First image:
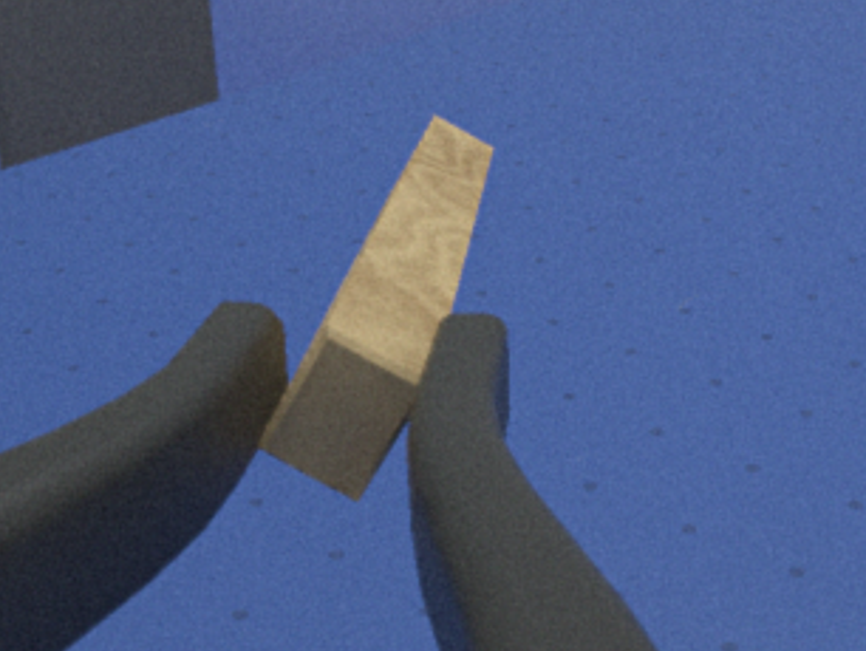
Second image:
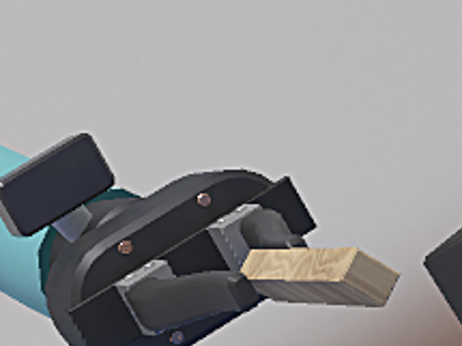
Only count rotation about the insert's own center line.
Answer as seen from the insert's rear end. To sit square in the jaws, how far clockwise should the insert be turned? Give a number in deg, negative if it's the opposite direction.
-30
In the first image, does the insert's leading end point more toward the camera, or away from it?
Away
